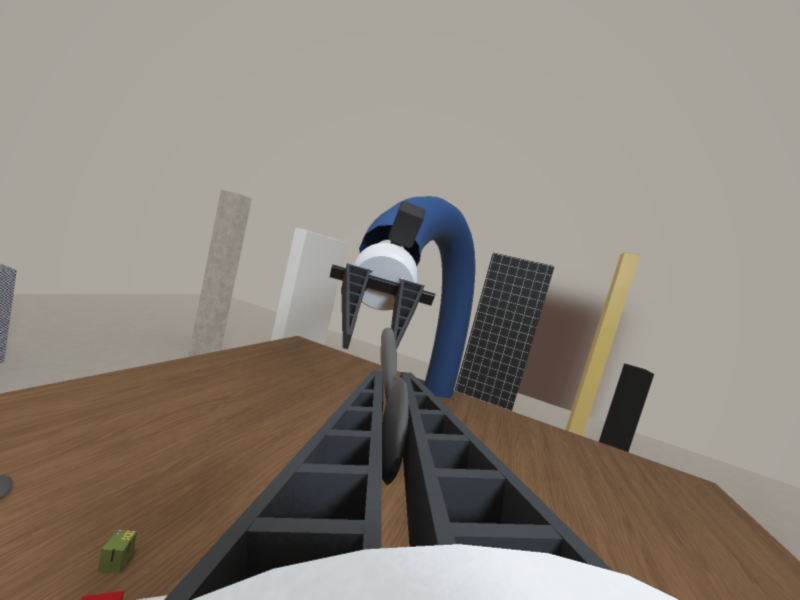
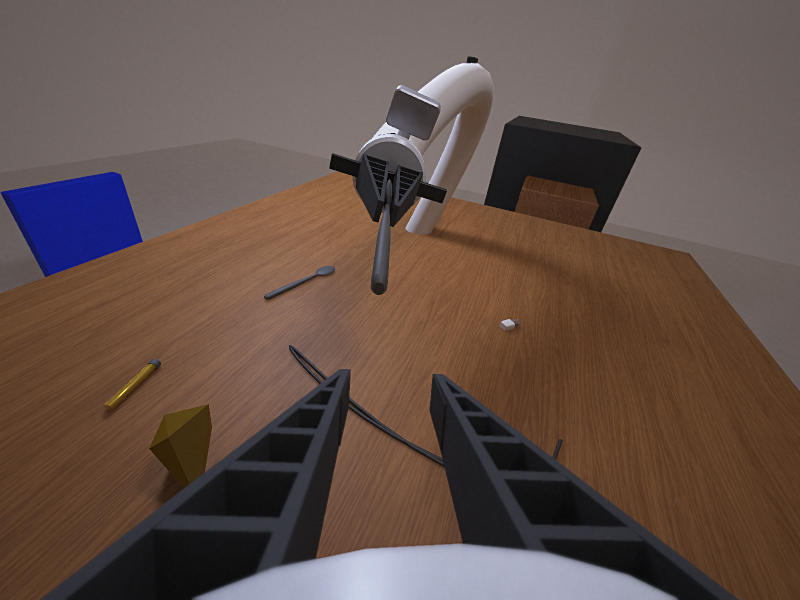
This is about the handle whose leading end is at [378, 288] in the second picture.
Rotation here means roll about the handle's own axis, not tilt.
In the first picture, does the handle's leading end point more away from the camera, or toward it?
Away

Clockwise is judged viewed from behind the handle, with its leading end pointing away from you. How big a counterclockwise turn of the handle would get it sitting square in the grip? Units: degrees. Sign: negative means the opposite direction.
10
